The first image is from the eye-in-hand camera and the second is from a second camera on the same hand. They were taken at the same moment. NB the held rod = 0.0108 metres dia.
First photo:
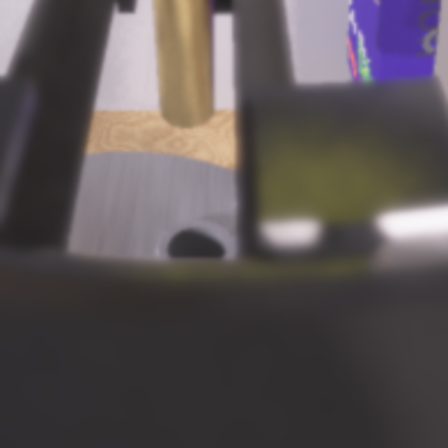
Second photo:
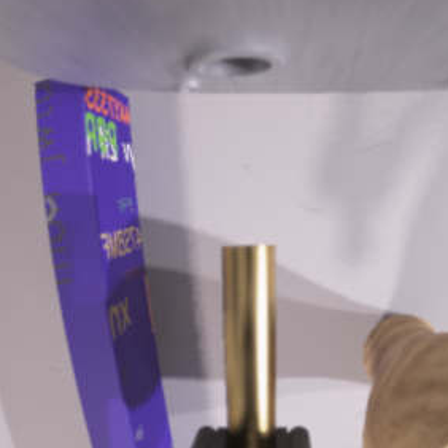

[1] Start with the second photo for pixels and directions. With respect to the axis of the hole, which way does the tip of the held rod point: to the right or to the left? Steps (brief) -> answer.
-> Tip at (248, 245)
30 mm back along its center line: (250, 389)
If it were straight, that would be at (259, 385)
The difference has a component of 8.4 px to the left
At about 4.69 px/mm, that's 8.4 / 4.69 = 1.8 mm
Its rear end leans asin(1.8 / 30) = 3° that way, so its tip points to the right
So: right
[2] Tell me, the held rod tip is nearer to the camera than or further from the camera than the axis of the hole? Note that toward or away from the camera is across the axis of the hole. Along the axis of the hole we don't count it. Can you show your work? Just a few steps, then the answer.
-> The second photo: tip at (248, 245), hole at (235, 67)
The first photo: tip at (187, 108), hole at (196, 248)
Let g be the gap along the axis, d the offset away from the second photo's camera, and s the offset to the right in the second photo
s ≈ 0.4 mm
In the second photo it looks 34.8 mm out along the axis: 0.96 g + 0.28 d = 34.8
In the first photo it looks 27.8 mm out along the axis: 0.6 g + 0.78 d + 0.16 s = 27.8
Solving: g = 33.4 mm, d = 9.9 mm
So: further
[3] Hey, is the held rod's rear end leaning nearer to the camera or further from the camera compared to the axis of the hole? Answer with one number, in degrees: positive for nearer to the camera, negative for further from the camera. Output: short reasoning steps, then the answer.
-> Tip at (248, 245)
30 mm back along its center line: (250, 389)
If it were straight, that would be at (259, 385)
The difference has a component of 4.0 px nearer to the camera
At about 1.78 px/mm, that's 4.0 / 1.78 = 2.2 mm
Its rear end leans asin(2.2 / 30) = 4° that way, so its tip points further from the camera
So: 4
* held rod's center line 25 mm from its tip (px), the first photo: (183, 10)
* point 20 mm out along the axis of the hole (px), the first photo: (189, 190)
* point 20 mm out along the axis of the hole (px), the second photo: (242, 175)
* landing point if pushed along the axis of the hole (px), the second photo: (238, 80)
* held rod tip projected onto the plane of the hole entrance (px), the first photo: (199, 214)
